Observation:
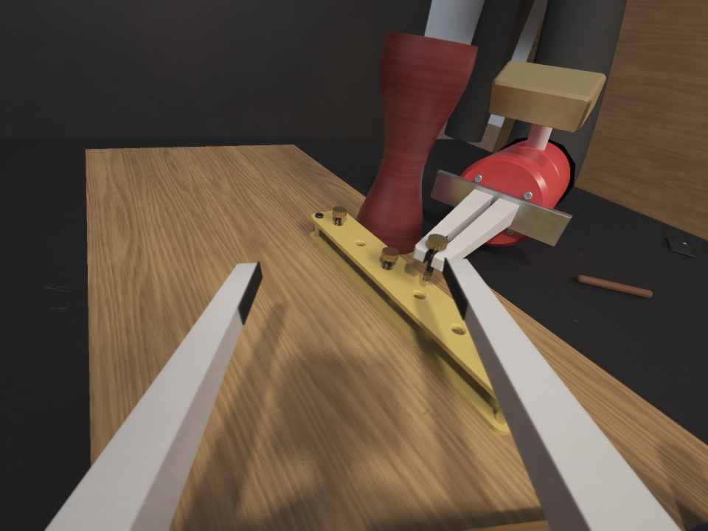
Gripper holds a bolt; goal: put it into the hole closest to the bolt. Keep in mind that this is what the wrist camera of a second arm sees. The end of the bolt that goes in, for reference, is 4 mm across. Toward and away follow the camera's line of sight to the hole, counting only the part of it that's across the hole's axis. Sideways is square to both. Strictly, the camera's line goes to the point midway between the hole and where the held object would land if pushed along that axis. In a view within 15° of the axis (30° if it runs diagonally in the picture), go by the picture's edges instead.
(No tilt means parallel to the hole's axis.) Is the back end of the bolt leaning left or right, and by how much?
Left, 2°

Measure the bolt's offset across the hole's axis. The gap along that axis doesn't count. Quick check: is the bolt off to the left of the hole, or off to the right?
It's off to the right.

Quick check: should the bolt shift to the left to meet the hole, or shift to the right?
It should shift to the left.

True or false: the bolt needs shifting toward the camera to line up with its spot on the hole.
True
